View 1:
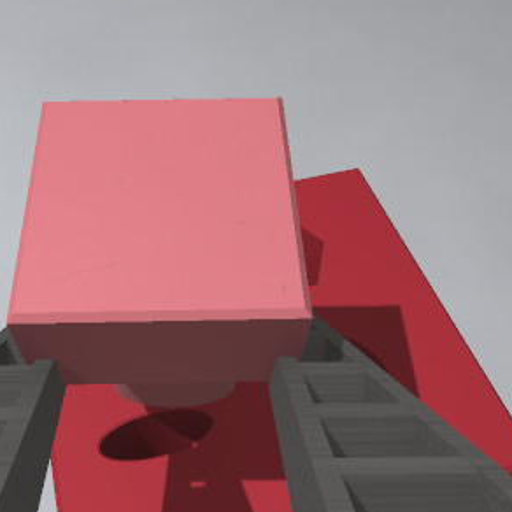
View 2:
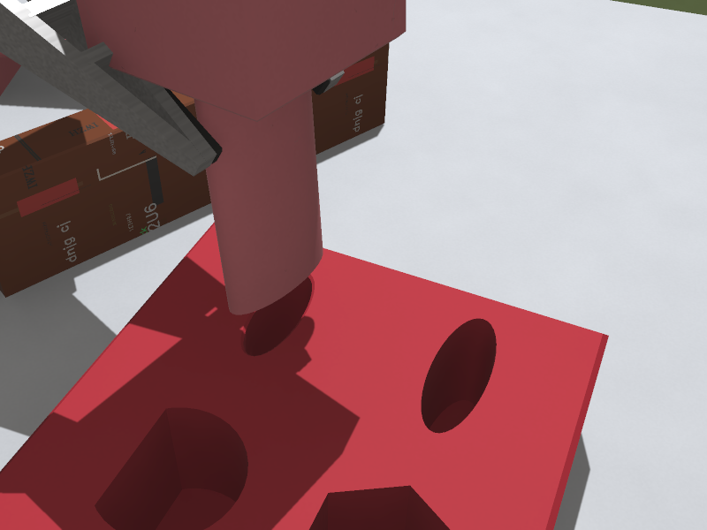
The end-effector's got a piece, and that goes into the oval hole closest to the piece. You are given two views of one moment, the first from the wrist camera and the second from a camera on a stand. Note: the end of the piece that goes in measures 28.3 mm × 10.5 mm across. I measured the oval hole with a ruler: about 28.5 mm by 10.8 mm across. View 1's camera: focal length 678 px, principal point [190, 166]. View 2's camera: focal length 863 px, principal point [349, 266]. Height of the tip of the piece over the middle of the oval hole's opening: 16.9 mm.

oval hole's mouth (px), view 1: [156, 433]
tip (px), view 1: [174, 384]
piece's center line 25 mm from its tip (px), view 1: [171, 339]
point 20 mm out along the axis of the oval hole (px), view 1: [154, 396]
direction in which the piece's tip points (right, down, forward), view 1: [0.01, 0.62, 0.78]
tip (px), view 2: [277, 278]
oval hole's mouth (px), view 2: [278, 311]
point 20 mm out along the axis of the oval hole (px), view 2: [275, 248]
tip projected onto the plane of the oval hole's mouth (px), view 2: [280, 331]
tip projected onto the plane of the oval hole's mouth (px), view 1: [174, 415]
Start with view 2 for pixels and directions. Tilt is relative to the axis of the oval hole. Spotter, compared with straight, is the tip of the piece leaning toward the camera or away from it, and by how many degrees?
Toward the camera, 5.0°
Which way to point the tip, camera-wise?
Away from the camera.
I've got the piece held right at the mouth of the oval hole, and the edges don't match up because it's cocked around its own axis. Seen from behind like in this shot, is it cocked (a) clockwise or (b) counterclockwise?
a
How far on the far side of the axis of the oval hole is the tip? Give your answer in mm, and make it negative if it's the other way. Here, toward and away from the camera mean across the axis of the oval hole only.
-6.3
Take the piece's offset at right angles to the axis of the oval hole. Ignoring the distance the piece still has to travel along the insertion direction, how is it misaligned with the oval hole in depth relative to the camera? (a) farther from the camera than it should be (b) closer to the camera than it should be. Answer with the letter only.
b
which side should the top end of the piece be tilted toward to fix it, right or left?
right
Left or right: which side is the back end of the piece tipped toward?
Left
